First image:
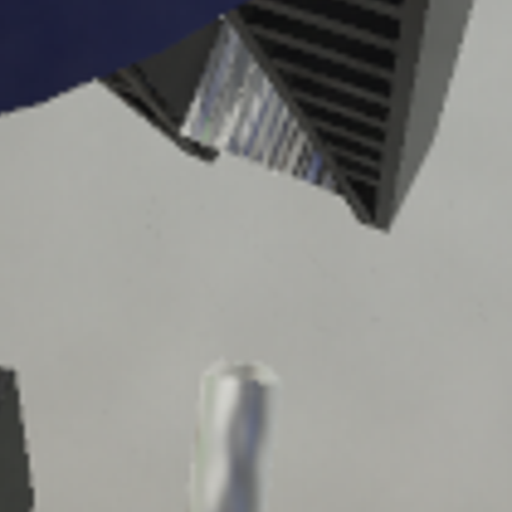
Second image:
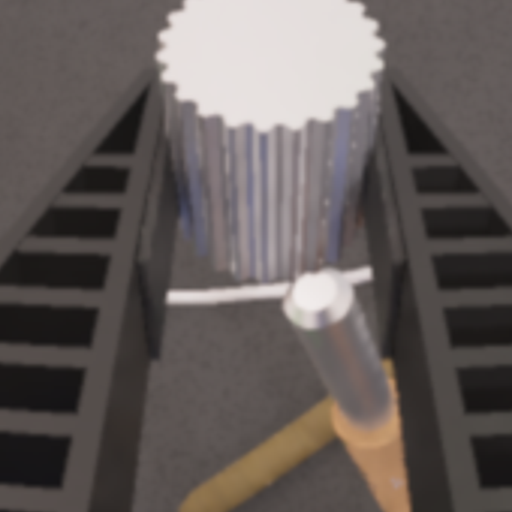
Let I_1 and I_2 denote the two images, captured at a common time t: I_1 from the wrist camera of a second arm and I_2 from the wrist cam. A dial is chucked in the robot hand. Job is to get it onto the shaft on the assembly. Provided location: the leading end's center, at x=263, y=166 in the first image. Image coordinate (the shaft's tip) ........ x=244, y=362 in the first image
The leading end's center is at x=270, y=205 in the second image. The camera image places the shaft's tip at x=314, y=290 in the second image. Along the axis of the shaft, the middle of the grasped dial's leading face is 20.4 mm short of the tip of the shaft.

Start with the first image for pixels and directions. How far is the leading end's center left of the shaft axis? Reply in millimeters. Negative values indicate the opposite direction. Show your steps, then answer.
Leading end at x=263, y=166, shaft at x=244, y=362
Gap along the axis ≈ 20.4 mm
Pushed straight on, it lands at x=238, y=362
Its miss has a component of 5.3 px left
Scale that way ≈ 9.65 px/mm
Offset = 5.3 / 9.65 = 0.5 mm
So: 0.5
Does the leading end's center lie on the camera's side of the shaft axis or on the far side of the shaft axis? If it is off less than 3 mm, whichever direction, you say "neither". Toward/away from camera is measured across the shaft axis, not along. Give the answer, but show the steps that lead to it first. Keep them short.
The first image: leading end at x=263, y=166, shaft at x=244, y=362
The second image: leading end at x=270, y=205, shaft at x=314, y=290
Let g be the gap along the axis, d the offset away from the first image's camera, and s the offset to the right in the first image
s ≈ -0.5 mm
In the first image it looks 20.3 mm out along the axis: 1.0 g + 0.03 d = 20.3
In the second image it looks 9.7 mm out along the axis: 0.54 g + 0.84 d + 0.06 s = 9.7
Solving: g = 20.3 mm, d = -1.5 mm
So: neither
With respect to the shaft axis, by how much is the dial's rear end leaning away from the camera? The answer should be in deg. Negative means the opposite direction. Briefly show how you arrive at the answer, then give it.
If it were straight, the dial would be seen about 96° from end-on
It's seen about 91° from end-on
Its rear end leans 96 - 91 = 5° towards the camera, so its leading end points away from the camera
So: -5
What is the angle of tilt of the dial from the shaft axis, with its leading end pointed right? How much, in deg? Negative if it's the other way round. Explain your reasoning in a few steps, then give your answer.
Leading end at x=263, y=166
10 mm back along its center line: x=299, y=77
If it were straight, that would be at x=276, y=72
The difference has a component of 23.4 px right
At about 9.63 px/mm, that's 23.4 / 9.63 = 2.4 mm
Its rear end leans asin(2.4 / 10) = 14° that way, so its leading end points left
So: -14
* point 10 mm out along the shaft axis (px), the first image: x=256, y=267
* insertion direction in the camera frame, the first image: [-0.12, 0.99, -0.01]
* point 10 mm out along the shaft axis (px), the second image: x=294, y=246
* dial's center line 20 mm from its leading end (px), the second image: x=270, y=63
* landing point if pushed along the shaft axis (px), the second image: x=316, y=302
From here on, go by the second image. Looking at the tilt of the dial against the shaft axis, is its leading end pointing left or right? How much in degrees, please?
left, 14°
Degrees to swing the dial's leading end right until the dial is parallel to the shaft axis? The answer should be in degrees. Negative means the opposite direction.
14
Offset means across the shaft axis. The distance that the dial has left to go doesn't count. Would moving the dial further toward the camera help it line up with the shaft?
No
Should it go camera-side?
No.
